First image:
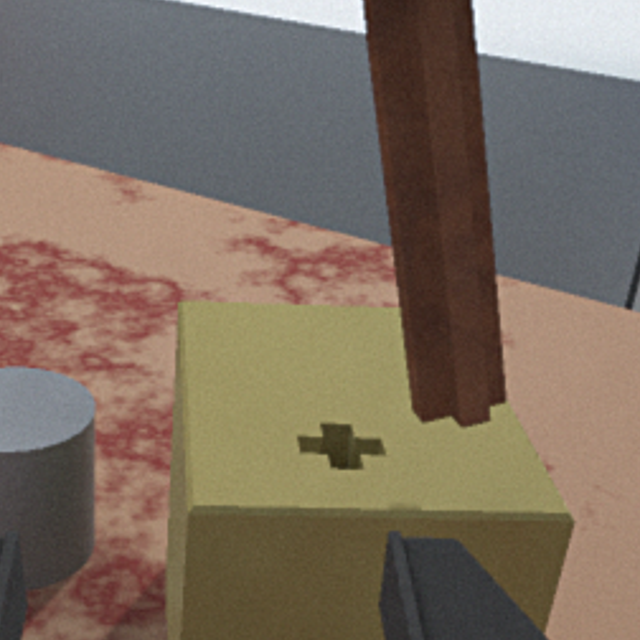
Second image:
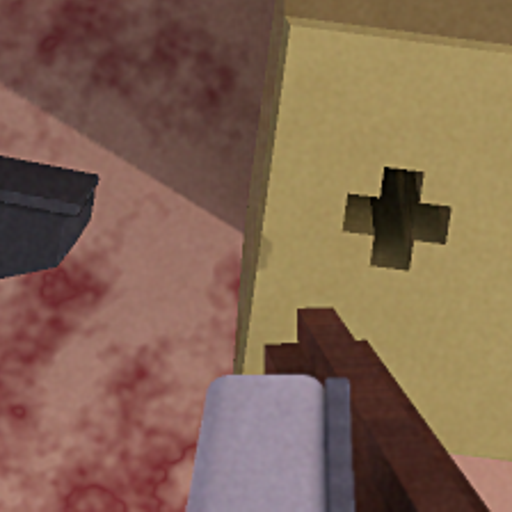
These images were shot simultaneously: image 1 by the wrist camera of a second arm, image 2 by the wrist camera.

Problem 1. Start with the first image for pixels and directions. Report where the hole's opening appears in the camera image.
(341, 445)
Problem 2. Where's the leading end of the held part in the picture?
(459, 407)
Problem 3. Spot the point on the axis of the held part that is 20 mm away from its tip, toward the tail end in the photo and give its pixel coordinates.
(441, 239)
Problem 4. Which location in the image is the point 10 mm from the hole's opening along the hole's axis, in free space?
(351, 373)
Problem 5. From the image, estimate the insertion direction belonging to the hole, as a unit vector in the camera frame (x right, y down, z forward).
[-0.05, 0.86, 0.50]
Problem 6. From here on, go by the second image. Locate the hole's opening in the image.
(396, 219)
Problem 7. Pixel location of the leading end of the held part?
(315, 359)
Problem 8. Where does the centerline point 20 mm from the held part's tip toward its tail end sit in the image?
(346, 414)
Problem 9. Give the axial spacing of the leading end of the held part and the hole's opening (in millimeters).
10 mm
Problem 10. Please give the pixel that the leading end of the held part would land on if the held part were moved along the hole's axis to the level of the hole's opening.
(314, 316)
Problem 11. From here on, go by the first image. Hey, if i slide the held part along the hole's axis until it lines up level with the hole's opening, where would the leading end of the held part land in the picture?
(445, 478)
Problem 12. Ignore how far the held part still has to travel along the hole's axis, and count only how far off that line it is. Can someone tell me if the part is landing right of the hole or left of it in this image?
It's landing right of it.
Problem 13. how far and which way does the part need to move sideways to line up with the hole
13 mm left
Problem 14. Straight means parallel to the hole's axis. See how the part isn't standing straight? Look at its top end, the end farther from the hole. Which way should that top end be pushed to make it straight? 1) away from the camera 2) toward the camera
2
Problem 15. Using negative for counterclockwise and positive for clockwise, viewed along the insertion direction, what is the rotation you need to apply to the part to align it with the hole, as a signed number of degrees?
+8°
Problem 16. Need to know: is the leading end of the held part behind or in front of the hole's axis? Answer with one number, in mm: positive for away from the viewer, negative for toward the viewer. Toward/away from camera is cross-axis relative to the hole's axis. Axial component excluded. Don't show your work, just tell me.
-3
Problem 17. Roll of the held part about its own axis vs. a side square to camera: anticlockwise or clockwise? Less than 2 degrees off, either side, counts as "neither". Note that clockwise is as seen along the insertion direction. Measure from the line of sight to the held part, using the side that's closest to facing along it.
anticlockwise
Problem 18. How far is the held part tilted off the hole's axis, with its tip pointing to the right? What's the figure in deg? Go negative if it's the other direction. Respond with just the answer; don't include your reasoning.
15
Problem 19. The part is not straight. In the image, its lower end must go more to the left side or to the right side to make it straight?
left
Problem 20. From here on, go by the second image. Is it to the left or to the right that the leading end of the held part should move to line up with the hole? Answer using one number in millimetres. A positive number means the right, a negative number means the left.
9
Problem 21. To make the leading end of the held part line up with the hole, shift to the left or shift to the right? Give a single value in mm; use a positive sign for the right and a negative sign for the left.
9
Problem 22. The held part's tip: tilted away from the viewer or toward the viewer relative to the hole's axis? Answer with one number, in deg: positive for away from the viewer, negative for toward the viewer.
12
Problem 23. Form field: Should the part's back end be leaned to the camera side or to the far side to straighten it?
The back end should be leaned 12° to the far side.
